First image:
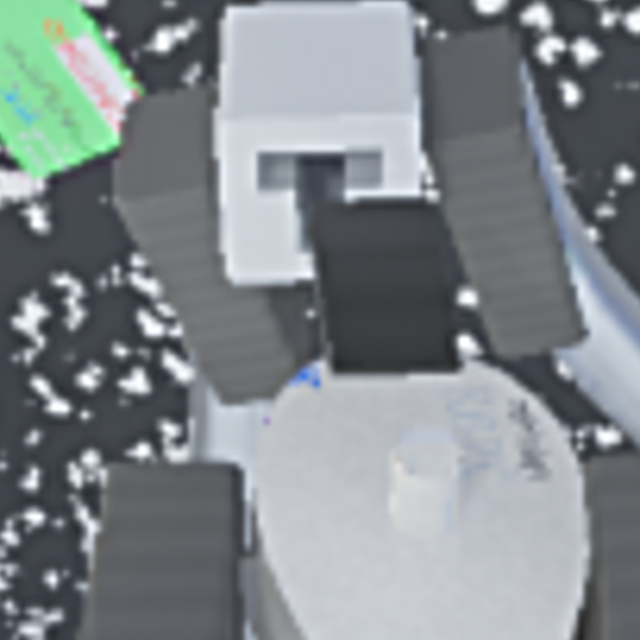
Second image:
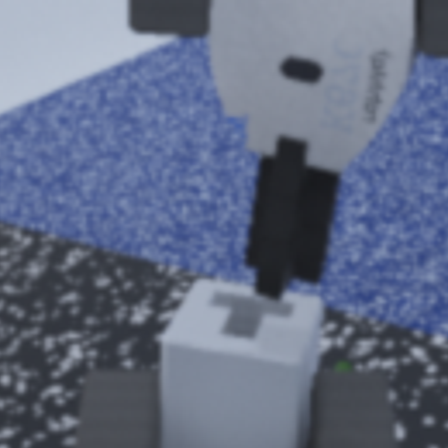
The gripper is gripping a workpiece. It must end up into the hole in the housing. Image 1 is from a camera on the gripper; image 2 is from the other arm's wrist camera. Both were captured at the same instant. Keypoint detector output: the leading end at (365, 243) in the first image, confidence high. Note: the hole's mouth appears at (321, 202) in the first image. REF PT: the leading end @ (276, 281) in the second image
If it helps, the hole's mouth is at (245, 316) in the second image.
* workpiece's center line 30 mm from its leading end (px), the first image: (414, 539)
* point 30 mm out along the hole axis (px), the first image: (322, 484)
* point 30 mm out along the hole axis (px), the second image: (261, 65)
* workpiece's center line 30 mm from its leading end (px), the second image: (318, 28)
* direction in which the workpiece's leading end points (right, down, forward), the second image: [-0.14, 0.95, 0.29]
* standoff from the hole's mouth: 5 mm
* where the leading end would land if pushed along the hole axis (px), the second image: (274, 321)
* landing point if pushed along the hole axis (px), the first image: (363, 202)
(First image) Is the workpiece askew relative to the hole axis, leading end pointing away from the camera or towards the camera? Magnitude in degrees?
0°
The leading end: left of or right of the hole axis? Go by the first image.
right
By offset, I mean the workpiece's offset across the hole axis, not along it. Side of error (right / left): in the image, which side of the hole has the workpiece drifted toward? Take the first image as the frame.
Right
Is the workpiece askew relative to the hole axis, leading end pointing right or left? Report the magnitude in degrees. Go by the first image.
left, 5°
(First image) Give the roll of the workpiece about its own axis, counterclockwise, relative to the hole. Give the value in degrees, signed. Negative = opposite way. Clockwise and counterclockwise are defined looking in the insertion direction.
-4
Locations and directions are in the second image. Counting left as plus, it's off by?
-3 mm
